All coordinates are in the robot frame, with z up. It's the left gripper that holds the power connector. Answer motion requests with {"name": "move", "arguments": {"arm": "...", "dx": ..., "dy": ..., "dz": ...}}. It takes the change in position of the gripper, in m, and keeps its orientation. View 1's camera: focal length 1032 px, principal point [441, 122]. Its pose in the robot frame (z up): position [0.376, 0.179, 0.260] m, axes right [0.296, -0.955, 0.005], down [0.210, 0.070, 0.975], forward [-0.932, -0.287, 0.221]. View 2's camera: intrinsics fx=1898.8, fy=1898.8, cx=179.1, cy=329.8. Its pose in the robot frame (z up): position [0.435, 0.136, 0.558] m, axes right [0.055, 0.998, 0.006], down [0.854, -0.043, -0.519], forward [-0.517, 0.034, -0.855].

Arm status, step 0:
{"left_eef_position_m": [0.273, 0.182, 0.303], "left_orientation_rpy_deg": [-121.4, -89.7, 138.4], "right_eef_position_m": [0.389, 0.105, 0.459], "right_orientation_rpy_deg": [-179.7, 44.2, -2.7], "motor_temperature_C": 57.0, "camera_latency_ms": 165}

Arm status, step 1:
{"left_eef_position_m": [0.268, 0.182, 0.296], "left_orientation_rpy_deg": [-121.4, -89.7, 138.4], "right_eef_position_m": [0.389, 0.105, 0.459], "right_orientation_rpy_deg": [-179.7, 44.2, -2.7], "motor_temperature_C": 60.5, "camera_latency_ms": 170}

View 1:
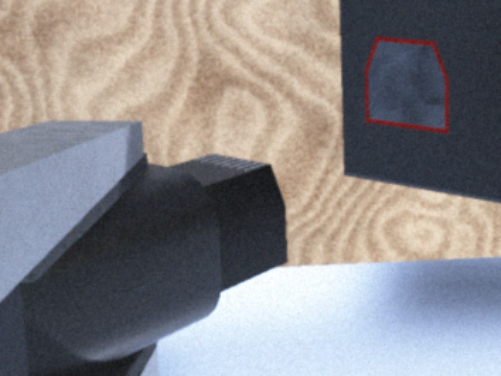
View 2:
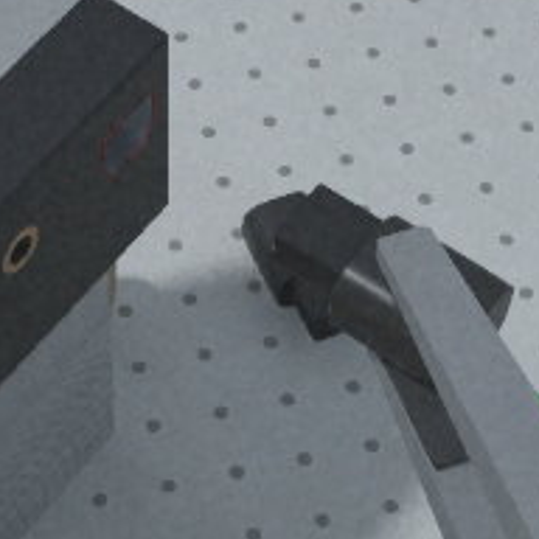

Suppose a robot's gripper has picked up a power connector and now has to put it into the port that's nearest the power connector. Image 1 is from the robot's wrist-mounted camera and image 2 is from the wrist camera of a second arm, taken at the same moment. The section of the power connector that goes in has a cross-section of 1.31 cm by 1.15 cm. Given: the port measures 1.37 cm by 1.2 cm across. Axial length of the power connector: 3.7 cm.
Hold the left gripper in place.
{"name": "move", "arguments": {"arm": "left", "dx": 0.000, "dy": 0.000, "dz": 0.000}}
